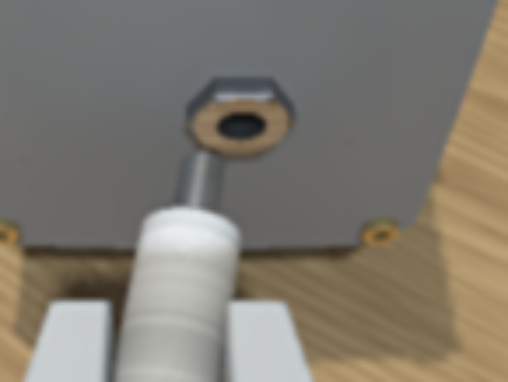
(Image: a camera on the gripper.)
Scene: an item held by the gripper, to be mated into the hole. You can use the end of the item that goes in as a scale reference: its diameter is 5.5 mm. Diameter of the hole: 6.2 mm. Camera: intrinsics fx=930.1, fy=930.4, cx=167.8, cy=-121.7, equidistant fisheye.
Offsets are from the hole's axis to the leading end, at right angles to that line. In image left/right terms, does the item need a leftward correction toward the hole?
No

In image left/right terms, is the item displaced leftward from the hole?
Yes

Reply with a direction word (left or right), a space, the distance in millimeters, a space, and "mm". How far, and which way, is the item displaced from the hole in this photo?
left 4.7 mm

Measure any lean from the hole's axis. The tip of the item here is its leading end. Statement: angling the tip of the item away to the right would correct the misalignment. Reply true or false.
false

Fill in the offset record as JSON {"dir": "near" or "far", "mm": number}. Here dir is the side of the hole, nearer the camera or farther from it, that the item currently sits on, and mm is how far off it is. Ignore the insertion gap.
{"dir": "far", "mm": 6.0}

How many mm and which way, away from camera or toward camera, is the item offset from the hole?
6.0 mm away from the camera.

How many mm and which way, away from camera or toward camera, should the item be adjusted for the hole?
6.0 mm toward the camera.
